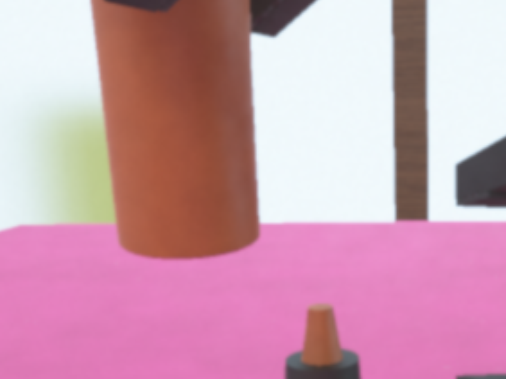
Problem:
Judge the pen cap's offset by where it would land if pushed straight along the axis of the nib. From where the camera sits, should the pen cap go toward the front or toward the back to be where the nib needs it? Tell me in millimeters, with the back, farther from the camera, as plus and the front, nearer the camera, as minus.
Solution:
+6.8 mm
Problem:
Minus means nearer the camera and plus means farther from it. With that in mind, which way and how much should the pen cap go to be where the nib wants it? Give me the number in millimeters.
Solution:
+6.8 mm
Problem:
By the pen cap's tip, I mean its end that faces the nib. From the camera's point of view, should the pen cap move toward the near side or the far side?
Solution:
Toward the far side.
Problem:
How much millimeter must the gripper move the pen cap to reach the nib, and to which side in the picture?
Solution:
16.4 mm to the right
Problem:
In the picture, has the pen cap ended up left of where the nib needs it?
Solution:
Yes
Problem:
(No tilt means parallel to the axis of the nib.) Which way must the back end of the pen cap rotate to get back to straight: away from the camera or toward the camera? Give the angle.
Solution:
Away from the camera, 8°
